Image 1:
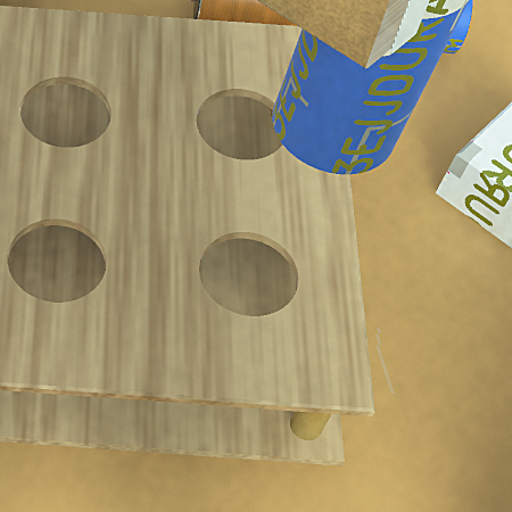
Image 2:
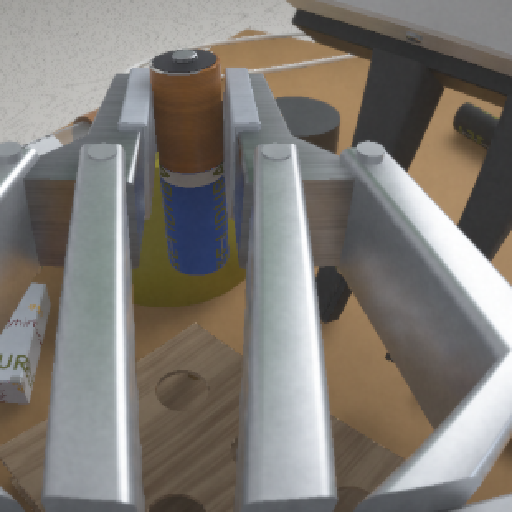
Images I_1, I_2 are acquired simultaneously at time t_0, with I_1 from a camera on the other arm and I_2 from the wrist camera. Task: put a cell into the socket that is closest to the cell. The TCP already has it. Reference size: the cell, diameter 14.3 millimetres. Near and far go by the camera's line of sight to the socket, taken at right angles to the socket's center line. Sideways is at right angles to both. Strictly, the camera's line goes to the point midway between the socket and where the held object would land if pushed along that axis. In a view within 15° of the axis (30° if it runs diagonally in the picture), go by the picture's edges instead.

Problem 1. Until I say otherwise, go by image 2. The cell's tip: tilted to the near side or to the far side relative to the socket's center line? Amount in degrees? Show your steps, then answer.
If it were straight, the cell would be seen about 49° from end-on
It's seen about 50° from end-on
Its upper end leans 50 - 49 = 1° to the far side, so its tip points to the near side
Answer: 1° to the near side
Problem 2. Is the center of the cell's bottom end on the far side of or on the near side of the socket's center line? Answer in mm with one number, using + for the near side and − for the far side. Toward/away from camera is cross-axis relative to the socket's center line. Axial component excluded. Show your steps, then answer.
Image 2: tip at (198, 256), socket at (182, 390)
Image 1: tip at (333, 127), socket at (248, 273)
Let g be the gap along the axis, d the offset away from image 2's camera, and s the offset to the right in image 2
s ≈ 5.5 mm
In image 2 it looks 31.7 mm out along the axis: 0.59 g + 0.81 d - 0.02 s = 31.7
In image 1 it looks 19.0 mm out along the axis: 0.56 g - 0.34 d - 0.76 s = 19.0
Solving: g = 45.2 mm, d = 6.3 mm
Answer: -6.3
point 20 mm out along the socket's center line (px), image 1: (275, 195)
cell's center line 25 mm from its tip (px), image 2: (192, 168)
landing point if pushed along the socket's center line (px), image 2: (201, 372)
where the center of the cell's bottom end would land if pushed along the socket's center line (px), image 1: (258, 322)
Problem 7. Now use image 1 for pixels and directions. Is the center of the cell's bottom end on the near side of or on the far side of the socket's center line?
near side
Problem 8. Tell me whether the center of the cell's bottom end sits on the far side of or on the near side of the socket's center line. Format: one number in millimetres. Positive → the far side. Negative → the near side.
-7.6
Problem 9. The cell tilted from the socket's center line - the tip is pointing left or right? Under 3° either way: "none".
none
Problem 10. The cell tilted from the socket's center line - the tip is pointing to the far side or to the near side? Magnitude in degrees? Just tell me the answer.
2° to the near side
